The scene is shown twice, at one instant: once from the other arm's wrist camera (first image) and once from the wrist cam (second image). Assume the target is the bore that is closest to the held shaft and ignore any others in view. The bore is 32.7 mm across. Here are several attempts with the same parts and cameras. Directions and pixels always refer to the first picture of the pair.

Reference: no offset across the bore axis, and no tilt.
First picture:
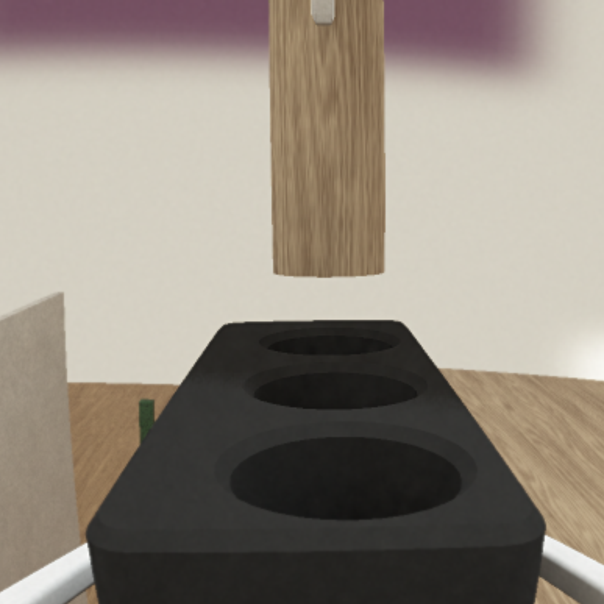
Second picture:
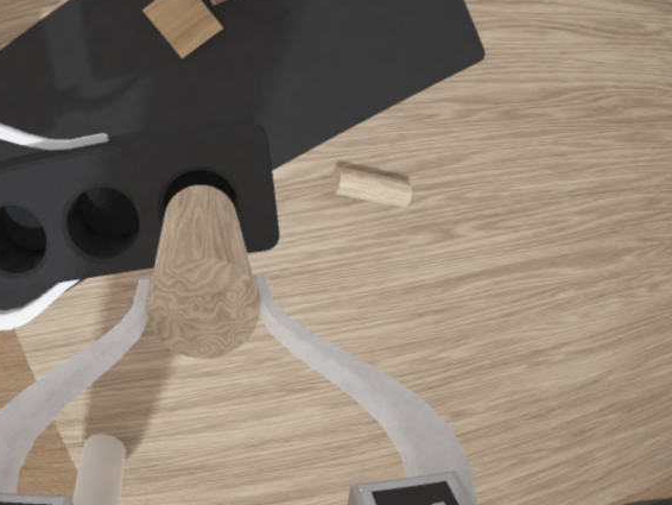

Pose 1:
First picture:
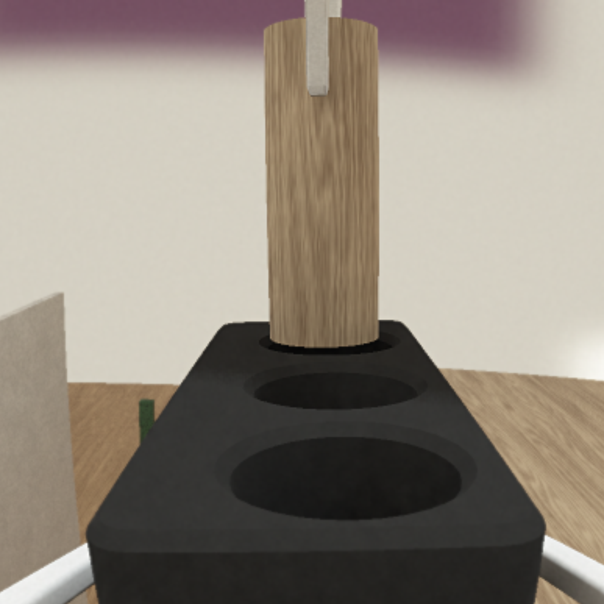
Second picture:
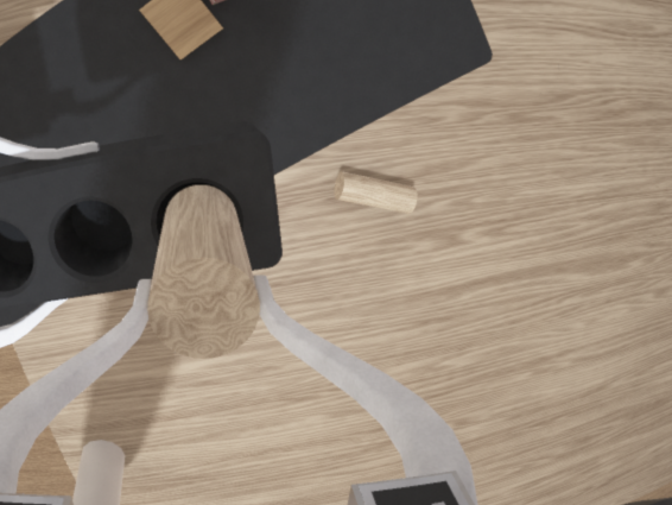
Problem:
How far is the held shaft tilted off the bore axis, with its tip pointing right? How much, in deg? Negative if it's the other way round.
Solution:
0
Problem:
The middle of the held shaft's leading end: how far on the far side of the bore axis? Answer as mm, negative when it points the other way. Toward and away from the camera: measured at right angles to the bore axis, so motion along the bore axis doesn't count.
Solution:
+1.7
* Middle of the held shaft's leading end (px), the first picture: (324,336)

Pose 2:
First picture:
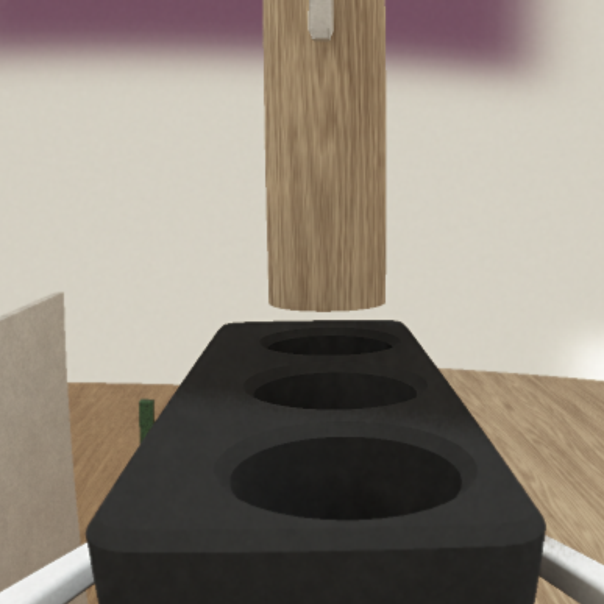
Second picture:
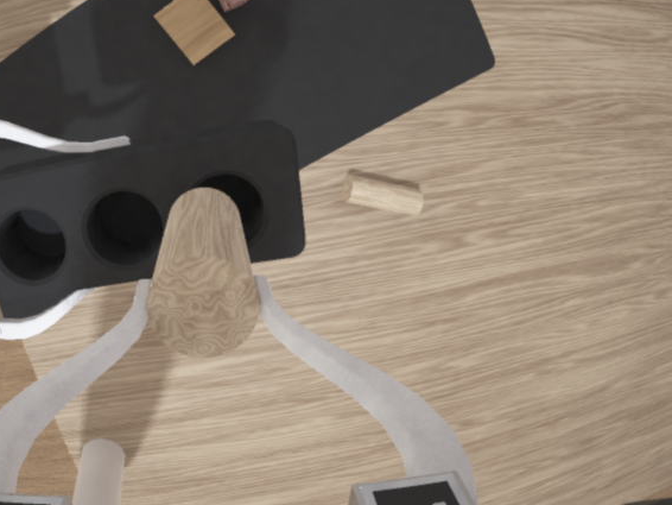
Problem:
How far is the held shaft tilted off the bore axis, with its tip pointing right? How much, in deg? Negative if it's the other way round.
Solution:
0
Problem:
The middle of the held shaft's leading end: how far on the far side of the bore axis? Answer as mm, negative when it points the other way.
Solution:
-9.1
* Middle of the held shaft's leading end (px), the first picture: (327,301)

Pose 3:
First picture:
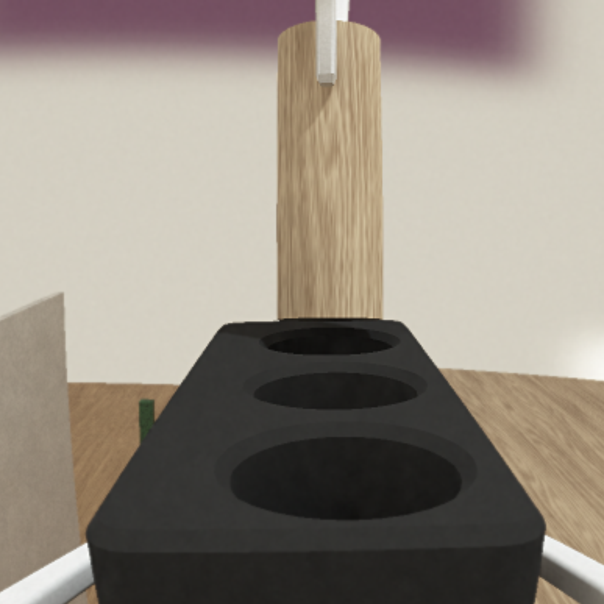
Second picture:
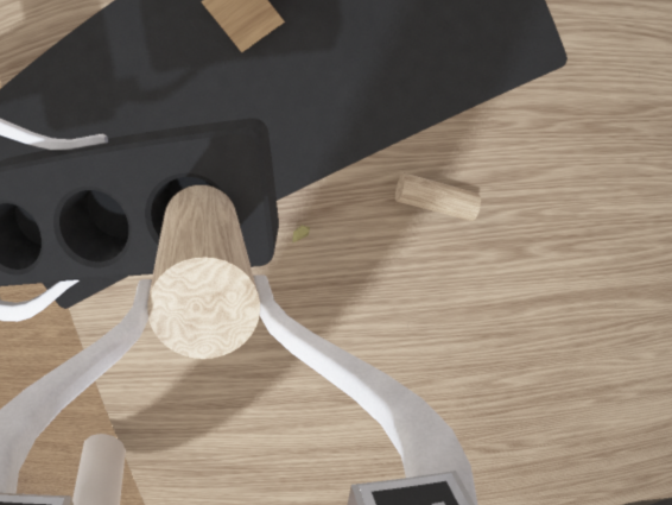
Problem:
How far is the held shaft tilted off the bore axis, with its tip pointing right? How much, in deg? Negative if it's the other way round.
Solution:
0
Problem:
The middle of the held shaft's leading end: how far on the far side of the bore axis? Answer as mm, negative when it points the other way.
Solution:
+5.9
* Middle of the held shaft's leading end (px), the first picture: (330,319)

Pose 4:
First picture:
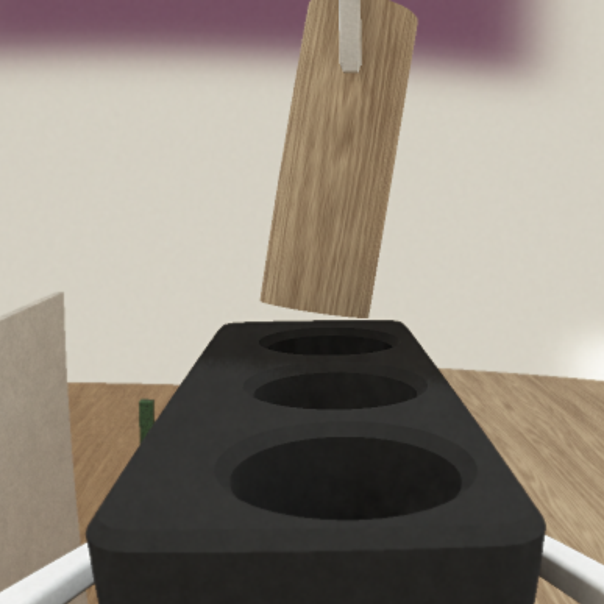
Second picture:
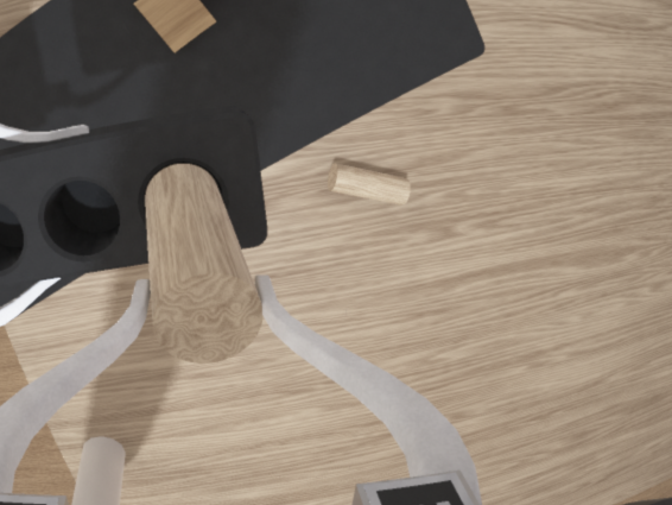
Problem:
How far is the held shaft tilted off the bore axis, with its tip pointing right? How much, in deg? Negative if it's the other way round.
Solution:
-10
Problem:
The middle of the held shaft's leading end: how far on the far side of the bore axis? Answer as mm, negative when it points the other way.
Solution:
+0.3
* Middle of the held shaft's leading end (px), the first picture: (314,308)

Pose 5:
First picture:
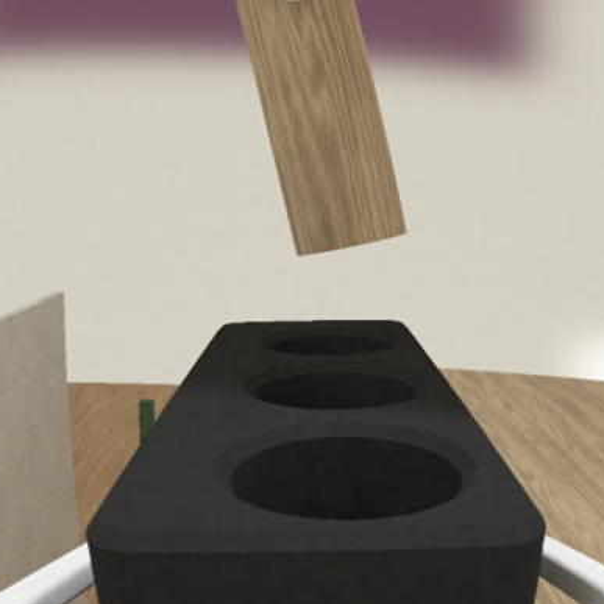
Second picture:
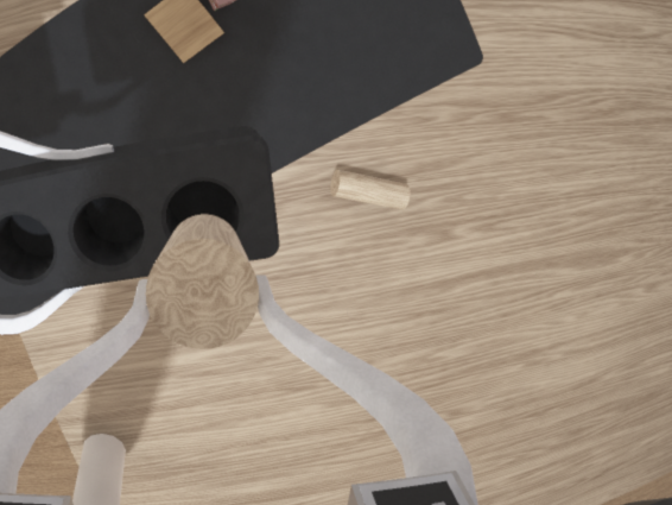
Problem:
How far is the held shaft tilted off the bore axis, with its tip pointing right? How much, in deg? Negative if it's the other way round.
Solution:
+12
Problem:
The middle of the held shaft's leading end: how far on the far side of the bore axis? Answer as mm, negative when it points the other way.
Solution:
-0.4
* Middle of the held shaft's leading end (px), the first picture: (351,243)
